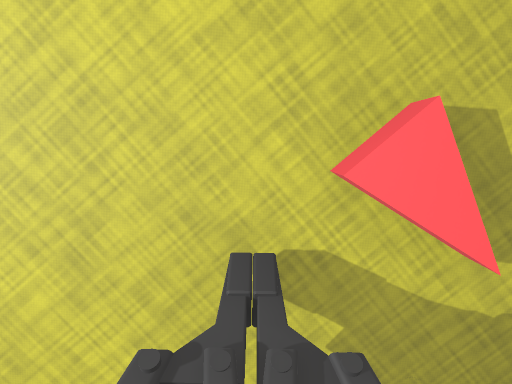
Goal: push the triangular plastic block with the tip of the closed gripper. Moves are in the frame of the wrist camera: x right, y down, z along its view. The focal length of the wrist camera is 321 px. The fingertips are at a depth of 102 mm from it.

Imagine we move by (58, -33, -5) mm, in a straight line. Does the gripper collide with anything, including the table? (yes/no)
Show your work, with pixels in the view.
Path of the gripper's tip: (252, 269) to (443, 166)
Height above the table: 8 mm to 8 mm
After 36 mm, a finger hits the triangular plastic block at (378, 197).
Answer: yes
